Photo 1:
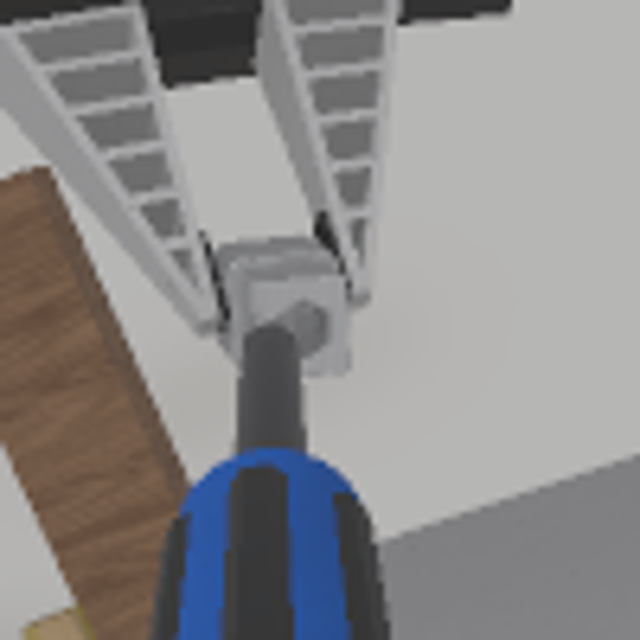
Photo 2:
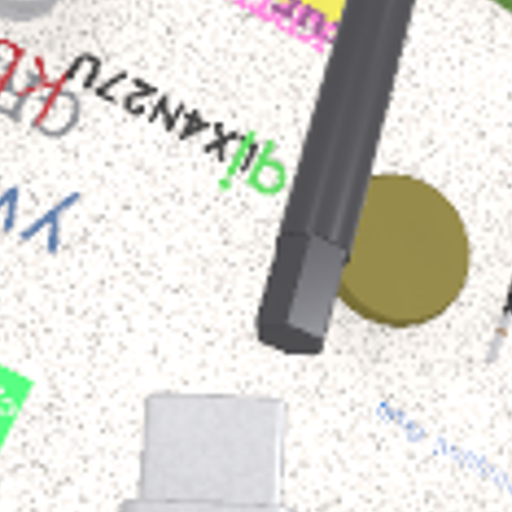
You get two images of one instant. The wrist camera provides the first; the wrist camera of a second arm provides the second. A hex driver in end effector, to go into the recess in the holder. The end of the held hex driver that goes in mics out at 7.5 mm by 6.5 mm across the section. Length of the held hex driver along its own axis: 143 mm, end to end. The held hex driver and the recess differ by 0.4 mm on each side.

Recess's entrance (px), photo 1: x=303, y=329
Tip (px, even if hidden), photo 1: x=269, y=348
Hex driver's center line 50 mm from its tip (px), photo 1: x=271, y=478
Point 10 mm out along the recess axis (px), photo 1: x=320, y=346
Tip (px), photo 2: x=287, y=342
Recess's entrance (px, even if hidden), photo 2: x=218, y=415
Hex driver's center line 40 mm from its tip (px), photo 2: x=375, y=19
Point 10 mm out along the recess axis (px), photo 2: x=225, y=316
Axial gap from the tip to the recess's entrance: 7.6 mm
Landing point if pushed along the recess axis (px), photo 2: x=283, y=418
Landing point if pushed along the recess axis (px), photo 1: x=258, y=335
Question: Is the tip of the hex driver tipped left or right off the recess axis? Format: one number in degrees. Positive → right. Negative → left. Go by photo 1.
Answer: 11
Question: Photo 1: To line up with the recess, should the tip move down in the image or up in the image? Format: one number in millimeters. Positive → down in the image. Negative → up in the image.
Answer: -0.4
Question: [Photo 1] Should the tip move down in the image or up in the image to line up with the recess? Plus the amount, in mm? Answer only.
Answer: Up, 0.4 mm
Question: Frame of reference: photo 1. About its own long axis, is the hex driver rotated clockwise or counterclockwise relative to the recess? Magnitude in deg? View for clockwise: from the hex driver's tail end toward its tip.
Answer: Can't tell exactly from this view: somewhere between 17° clockwise and 10° counterclockwise. I'd look again from closer, or from another side.
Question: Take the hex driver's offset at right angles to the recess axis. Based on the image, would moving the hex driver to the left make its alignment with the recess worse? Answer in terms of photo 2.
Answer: No
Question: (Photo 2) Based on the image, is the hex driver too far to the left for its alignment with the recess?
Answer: No
